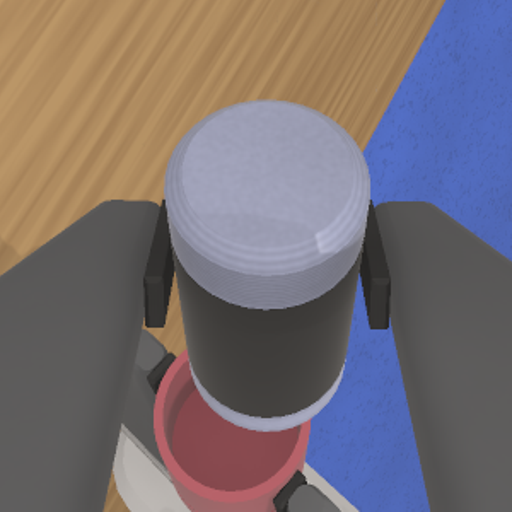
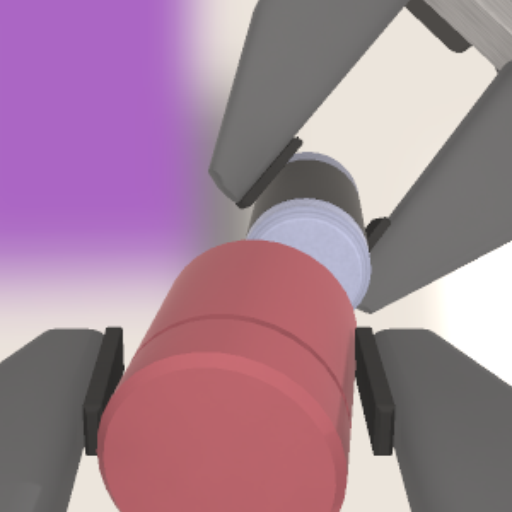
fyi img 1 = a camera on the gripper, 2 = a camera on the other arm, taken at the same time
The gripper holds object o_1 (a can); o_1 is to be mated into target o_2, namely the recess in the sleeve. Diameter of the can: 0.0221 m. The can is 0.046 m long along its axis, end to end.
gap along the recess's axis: 28.0 mm
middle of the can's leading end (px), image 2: (305, 273)
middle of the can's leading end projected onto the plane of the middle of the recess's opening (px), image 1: (266, 406)
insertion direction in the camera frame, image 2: [-0.17, 0.28, -0.95]
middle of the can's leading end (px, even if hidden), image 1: (266, 354)
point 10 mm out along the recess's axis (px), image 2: (269, 296)

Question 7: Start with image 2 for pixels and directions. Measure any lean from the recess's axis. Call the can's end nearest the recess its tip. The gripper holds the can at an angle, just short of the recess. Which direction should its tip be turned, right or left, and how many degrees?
Left, 3 degrees

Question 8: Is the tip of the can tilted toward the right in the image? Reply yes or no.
yes
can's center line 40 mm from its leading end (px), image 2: (307, 206)
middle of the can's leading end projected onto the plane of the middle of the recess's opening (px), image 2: (285, 361)
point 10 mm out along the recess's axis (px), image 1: (230, 395)
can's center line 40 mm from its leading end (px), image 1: (267, 199)

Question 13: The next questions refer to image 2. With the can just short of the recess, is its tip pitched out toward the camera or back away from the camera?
Out toward the camera

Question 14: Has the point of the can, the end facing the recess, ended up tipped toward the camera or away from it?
Toward the camera

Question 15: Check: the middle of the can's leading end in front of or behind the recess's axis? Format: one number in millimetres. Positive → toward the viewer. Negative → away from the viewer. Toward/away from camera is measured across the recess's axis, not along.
-3.6

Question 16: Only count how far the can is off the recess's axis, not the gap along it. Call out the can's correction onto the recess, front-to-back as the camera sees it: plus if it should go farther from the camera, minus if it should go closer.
-3.6 mm
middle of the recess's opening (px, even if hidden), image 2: (259, 330)
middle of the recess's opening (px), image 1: (232, 412)

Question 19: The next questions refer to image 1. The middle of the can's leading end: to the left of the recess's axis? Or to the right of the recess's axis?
right

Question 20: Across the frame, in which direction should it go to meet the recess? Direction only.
left
